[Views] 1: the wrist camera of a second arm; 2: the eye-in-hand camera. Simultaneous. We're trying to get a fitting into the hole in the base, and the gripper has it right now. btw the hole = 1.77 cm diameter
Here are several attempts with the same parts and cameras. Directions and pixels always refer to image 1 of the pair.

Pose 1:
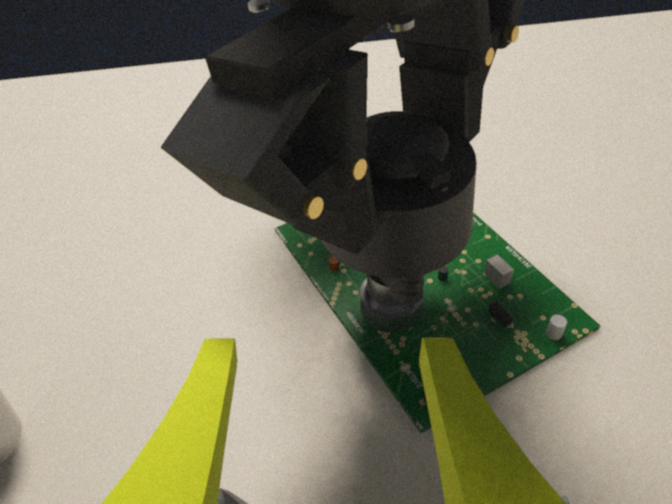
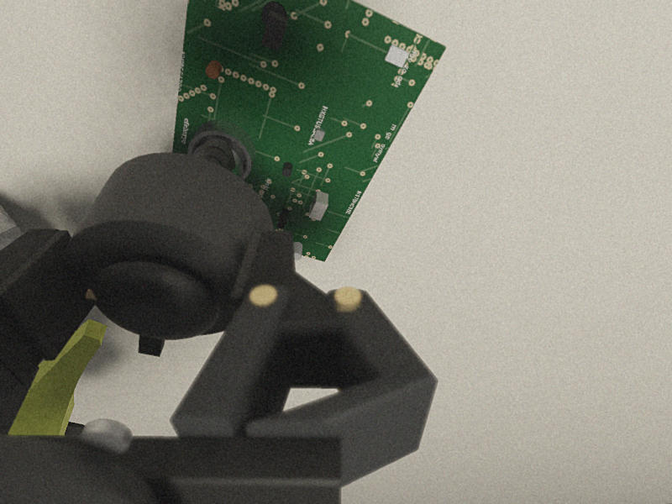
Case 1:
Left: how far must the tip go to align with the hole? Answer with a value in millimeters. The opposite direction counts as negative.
0.1
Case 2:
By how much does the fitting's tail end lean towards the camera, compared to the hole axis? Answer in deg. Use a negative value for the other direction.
0

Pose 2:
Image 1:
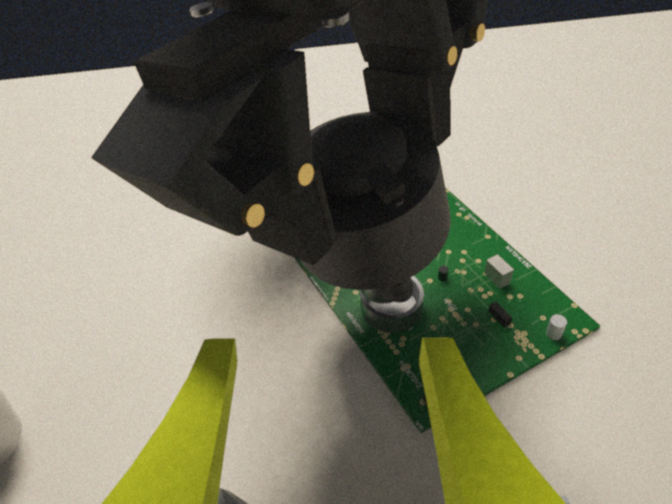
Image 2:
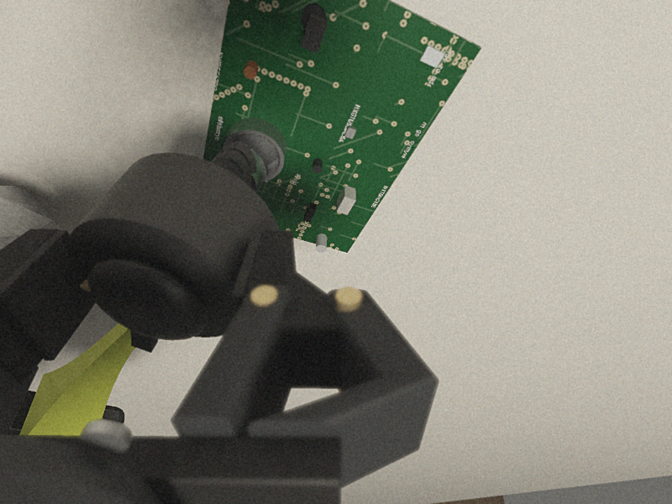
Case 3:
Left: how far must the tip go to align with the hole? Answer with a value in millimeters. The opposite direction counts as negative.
-2.3
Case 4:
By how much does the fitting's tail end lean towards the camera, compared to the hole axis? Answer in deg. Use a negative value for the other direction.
7
